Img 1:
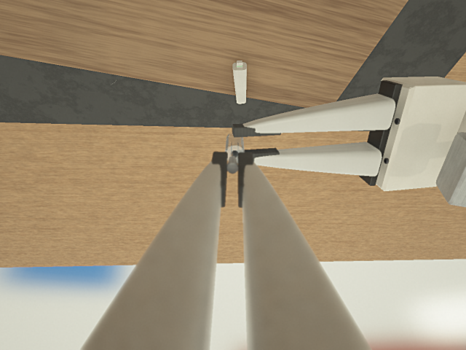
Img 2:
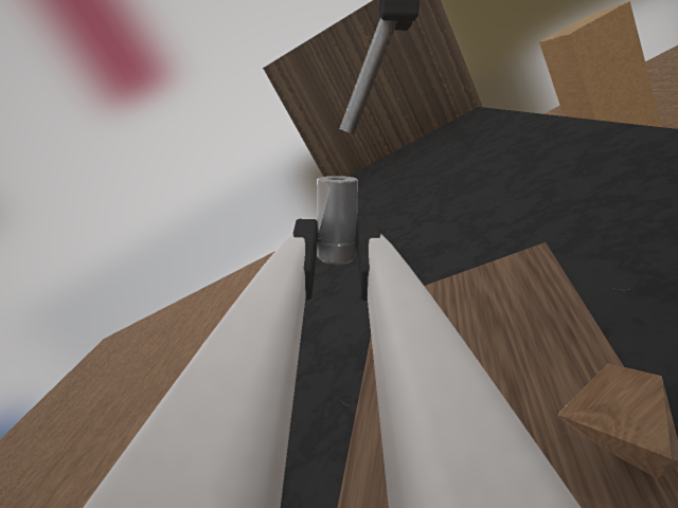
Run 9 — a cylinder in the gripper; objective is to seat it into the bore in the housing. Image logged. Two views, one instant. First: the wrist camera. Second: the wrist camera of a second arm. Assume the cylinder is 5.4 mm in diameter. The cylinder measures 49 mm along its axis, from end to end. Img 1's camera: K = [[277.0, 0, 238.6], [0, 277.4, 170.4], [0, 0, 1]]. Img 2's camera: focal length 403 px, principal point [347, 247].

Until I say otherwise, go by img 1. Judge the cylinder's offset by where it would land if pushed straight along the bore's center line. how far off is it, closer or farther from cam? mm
closer, 3.0 mm
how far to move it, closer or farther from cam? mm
farther, 3.0 mm
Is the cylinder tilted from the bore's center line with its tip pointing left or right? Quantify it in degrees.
0°
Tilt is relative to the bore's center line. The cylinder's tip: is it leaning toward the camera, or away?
away
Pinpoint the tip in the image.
[232, 160]
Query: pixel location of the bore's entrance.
[234, 154]
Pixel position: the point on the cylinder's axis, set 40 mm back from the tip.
[232, 166]
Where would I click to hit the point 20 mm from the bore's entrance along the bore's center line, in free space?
[234, 166]
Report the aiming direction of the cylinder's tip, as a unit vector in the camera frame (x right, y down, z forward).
[-0.02, -0.12, 0.99]
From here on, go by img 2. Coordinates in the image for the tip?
[346, 131]
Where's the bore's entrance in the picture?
[337, 178]
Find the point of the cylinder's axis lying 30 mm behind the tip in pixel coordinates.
[381, 40]
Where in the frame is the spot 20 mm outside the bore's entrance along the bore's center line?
[338, 118]
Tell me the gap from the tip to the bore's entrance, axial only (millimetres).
15.7 mm
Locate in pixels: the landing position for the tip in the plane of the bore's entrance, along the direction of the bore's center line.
[346, 178]
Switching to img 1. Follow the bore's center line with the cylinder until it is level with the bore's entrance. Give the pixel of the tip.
[232, 150]
